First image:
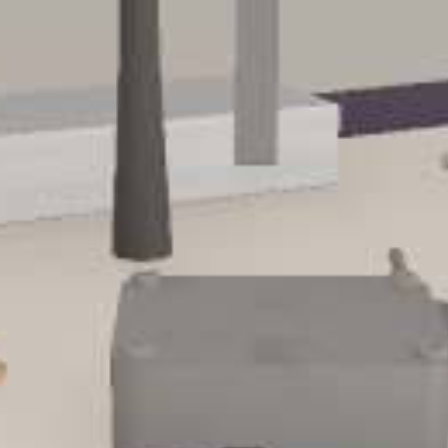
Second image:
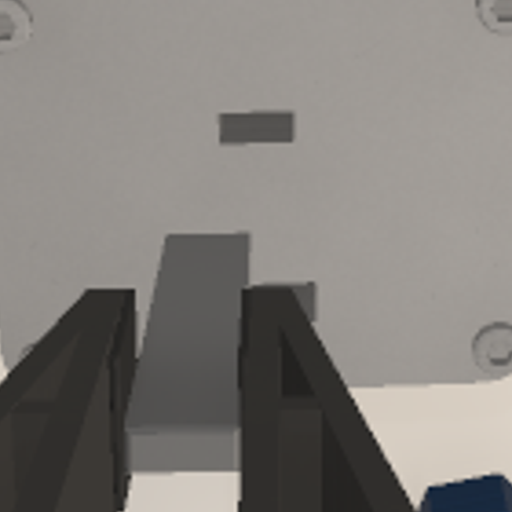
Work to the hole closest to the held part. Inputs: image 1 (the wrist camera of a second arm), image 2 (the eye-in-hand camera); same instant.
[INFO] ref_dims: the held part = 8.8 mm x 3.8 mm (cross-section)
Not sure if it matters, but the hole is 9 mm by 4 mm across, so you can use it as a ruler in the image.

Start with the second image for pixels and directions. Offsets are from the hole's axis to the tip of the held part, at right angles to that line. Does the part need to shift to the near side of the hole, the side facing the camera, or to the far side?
near
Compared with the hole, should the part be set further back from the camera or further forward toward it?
Further forward
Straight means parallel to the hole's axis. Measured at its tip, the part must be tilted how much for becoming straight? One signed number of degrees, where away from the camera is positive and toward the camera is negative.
-11.3°
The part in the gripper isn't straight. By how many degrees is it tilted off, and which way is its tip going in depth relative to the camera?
11.3°, tip away from the camera
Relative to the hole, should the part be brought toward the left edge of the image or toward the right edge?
It should be brought toward the right edge.
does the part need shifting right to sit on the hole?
yes
